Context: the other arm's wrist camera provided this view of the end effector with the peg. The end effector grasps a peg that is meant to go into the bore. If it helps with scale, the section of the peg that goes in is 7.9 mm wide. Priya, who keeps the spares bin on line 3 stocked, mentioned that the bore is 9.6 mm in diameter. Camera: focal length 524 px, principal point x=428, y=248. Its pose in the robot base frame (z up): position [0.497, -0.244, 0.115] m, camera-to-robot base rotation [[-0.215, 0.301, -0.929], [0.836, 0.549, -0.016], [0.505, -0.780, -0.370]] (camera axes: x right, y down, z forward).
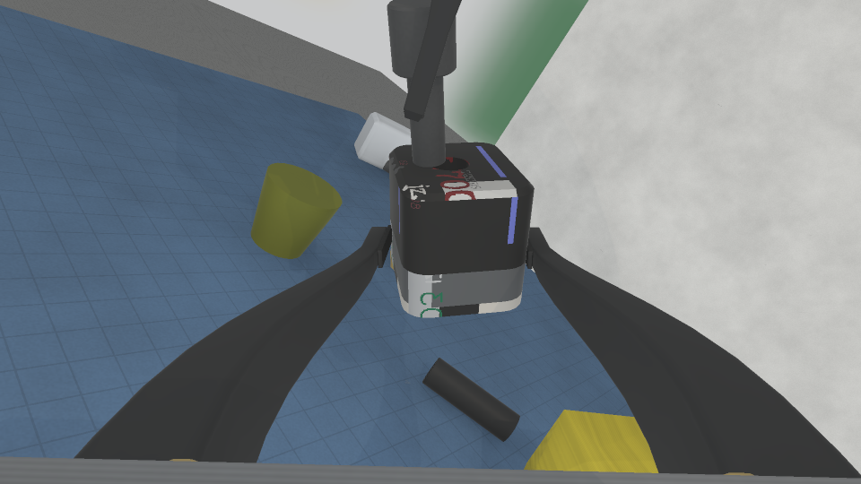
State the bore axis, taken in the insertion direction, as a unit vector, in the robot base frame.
[-0.17, 0.46, -0.87]
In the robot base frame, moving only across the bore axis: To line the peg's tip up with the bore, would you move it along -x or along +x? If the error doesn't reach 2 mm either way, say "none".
none
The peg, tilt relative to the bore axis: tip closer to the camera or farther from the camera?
farther
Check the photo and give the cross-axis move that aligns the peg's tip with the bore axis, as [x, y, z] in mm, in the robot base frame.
[-0.7, 4.2, 2.3]
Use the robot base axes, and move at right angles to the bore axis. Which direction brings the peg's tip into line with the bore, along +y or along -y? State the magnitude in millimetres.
+y, 4.2 mm
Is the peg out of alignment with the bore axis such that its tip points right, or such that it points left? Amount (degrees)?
right, 3°
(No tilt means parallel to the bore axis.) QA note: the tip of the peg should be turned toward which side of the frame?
Left
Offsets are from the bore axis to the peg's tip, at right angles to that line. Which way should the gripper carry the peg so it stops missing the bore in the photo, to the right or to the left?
It should carry it to the right.
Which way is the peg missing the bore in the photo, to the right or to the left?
It's missing it to the left.
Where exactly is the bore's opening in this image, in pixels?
x=449, y=163
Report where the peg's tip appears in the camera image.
x=429, y=159
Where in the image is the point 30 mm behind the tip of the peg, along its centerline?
x=422, y=26
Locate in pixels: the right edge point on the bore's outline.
x=469, y=164
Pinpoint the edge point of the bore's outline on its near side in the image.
x=449, y=170
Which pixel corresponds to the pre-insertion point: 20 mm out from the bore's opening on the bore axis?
x=452, y=76
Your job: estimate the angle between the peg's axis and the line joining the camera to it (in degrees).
64°
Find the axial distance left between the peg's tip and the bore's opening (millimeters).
0.7 mm
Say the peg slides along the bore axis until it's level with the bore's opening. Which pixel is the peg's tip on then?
x=429, y=162
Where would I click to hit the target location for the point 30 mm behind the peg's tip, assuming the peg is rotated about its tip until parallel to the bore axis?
x=431, y=23
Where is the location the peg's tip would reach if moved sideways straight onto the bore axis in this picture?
x=449, y=160
